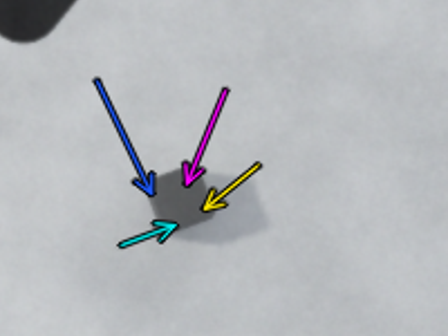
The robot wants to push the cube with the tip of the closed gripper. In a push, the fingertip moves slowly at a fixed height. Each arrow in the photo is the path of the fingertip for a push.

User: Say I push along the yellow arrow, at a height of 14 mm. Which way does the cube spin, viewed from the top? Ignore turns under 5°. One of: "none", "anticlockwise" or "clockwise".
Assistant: clockwise
